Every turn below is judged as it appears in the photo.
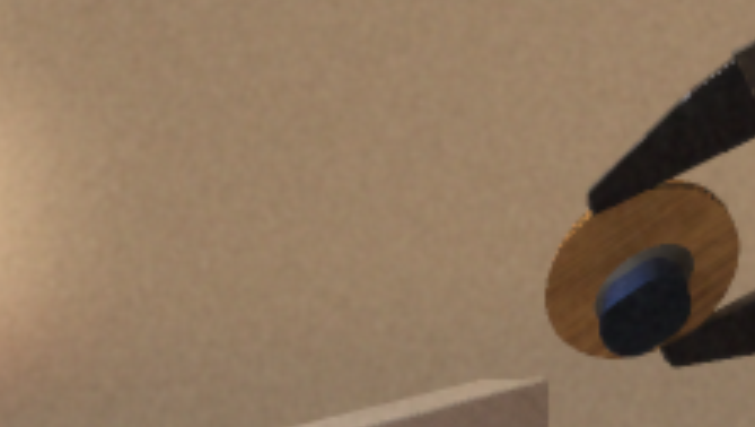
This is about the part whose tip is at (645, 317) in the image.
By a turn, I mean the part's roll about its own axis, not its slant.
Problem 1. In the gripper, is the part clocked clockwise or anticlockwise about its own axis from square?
anticlockwise
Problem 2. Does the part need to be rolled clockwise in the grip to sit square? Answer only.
yes
